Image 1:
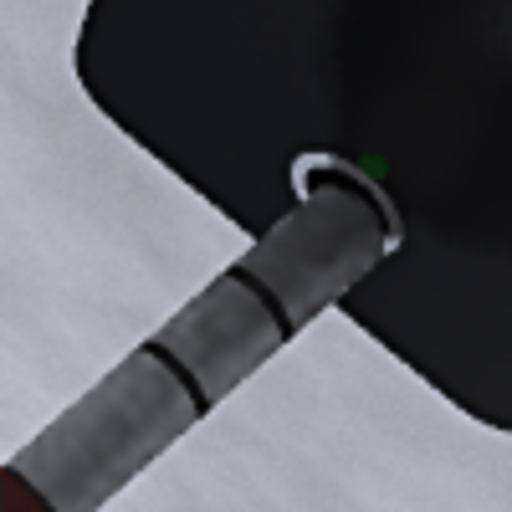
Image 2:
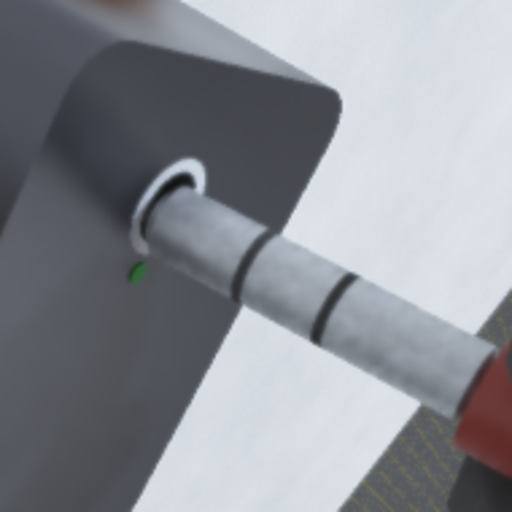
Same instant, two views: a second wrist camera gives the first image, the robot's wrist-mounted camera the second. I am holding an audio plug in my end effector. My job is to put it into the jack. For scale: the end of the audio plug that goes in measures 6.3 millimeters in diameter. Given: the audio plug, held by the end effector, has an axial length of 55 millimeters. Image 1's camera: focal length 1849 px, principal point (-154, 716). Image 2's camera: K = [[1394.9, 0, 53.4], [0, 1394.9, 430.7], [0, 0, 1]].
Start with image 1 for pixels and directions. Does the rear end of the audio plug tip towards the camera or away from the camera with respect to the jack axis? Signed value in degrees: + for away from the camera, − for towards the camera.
4
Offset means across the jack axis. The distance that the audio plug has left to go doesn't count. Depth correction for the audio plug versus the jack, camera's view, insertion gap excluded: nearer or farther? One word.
farther
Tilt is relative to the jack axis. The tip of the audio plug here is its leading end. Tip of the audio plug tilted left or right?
Right
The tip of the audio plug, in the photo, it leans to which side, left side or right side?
right
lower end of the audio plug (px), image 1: (358, 215)
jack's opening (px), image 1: (346, 203)
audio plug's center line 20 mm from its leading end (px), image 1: (136, 411)
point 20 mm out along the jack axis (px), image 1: (158, 420)
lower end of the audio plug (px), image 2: (161, 216)
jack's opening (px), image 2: (167, 207)
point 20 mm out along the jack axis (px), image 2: (356, 334)
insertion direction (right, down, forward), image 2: [-0.69, -0.56, 0.45]
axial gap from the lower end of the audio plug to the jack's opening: 0.5 mm
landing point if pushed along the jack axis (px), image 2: (156, 214)
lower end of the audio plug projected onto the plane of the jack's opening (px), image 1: (363, 210)
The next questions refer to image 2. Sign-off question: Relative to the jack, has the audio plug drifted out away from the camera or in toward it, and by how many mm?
In toward the camera, 1.0 mm
